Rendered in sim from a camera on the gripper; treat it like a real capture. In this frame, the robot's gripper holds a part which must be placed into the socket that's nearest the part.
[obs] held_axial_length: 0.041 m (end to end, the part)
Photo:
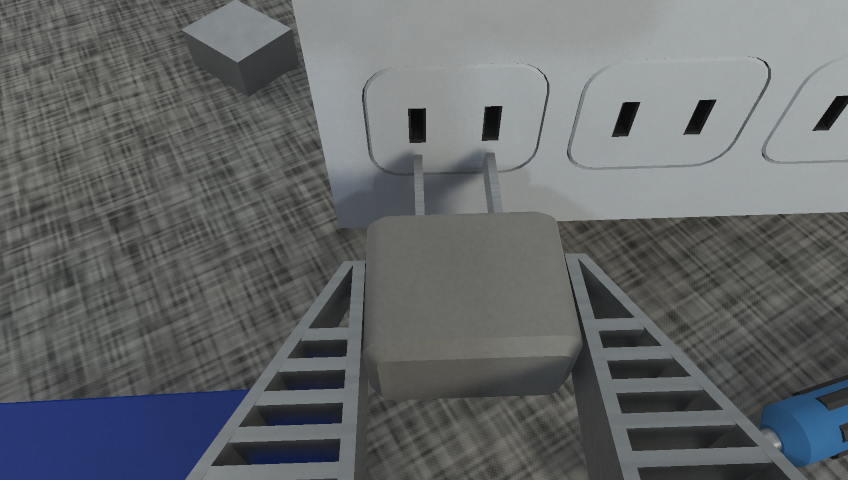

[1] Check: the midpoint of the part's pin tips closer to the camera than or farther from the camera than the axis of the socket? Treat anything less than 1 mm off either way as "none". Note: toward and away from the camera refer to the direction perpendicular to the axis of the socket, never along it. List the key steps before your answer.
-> Tip at [453, 164], socket at [454, 125]
Gap along the axis ≈ 1.5 mm
Pushed straight in, it lands at [452, 158]
Its miss has a component of 33.3 px farther from the camera
Scale that way ≈ 4.15 px/mm
Offset = 33.3 / 4.15 = 8.0 mm
Answer: farther
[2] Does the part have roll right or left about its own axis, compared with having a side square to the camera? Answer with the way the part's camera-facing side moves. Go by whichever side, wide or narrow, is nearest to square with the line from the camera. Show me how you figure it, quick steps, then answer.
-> Across its tip, its midline runs from [414, 165] to [492, 163]
Square to the camera, that would run from [414, 168] to [492, 160]
So it's rolled about 5° right
Answer: right
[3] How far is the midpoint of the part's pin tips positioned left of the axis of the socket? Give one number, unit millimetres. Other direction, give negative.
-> 0.8
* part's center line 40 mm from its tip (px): [471, 373]
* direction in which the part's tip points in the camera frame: [-0.03, -0.80, 0.60]
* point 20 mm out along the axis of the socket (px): [463, 216]
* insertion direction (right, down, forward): [-0.03, -0.80, 0.60]
